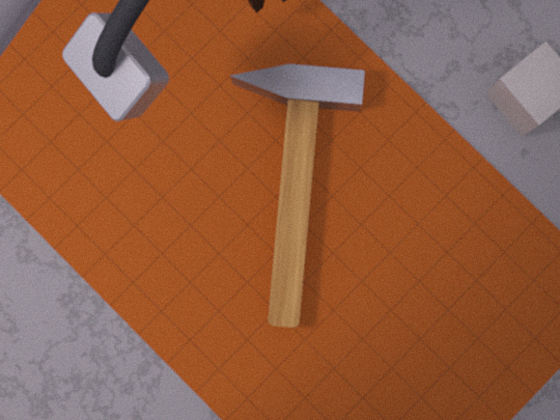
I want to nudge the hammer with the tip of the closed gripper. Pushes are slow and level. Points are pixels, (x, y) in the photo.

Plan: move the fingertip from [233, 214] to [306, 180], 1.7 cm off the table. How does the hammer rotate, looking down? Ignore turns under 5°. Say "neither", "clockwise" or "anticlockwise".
anticlockwise

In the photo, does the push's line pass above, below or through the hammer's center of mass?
Below it

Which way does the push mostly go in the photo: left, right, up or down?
right
